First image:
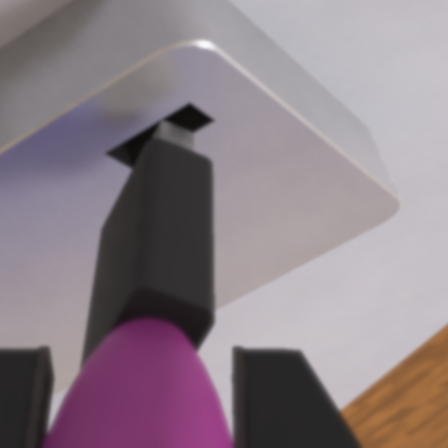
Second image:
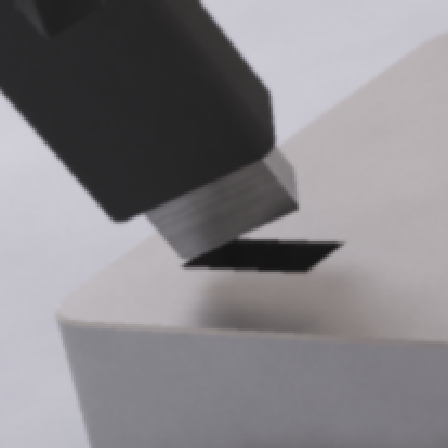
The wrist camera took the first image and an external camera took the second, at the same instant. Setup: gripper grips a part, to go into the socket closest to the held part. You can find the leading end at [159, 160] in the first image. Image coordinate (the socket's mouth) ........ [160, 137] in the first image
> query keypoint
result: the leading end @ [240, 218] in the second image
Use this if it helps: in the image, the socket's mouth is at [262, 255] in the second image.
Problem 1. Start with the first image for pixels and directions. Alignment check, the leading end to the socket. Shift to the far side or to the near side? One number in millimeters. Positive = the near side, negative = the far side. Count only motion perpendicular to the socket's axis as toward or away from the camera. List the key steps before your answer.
The first image: leading end at [159, 160], socket at [160, 137]
The second image: leading end at [240, 218], socket at [262, 255]
Let g be the gap along the axis, d the offset away from the first image's camera, and s the offset to the right in the first image
s ≈ -1.2 mm
In the first image it looks 3.4 mm out along the axis: 0.85 g + 0.53 d = 3.4
In the second image it looks -1.3 mm across the axis (right is positive): 0.9 d - 0.44 s = -1.3
Solving: g = 5.3 mm, d = -2.0 mm
Final answer: -2.0
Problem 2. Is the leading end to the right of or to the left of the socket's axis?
left
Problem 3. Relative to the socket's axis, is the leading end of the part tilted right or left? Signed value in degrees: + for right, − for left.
11
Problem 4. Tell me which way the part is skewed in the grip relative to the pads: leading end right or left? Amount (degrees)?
0°
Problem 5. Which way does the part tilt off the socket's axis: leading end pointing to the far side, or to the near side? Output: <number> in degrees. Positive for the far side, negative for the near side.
28
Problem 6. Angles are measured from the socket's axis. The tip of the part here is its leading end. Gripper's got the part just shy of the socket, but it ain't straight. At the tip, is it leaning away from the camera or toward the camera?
Away
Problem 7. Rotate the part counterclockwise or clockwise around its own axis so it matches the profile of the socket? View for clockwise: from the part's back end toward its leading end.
clockwise
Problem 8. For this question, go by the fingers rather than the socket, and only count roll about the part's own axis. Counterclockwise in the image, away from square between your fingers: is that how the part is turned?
No
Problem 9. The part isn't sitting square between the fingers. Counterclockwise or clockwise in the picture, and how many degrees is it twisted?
Clockwise, 25°
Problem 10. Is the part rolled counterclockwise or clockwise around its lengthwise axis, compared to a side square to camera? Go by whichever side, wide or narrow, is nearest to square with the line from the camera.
clockwise
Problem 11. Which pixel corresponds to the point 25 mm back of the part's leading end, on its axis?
[151, 261]
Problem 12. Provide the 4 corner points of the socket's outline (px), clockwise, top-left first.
[106, 153], [189, 103], [213, 120], [132, 168]
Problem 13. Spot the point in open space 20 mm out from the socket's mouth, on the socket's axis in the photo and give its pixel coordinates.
[193, 247]
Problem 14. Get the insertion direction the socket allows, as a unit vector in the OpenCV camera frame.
[-0.27, -0.78, 0.57]
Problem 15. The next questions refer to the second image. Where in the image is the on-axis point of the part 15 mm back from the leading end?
[168, 129]
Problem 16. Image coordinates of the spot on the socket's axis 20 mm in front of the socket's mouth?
[220, 77]
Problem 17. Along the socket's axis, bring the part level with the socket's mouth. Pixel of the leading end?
[251, 264]
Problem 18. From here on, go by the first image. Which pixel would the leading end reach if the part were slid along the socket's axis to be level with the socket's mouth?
[150, 132]
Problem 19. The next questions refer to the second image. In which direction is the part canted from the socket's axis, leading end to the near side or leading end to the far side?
far side
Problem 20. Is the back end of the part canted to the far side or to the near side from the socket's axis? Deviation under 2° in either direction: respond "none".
near side
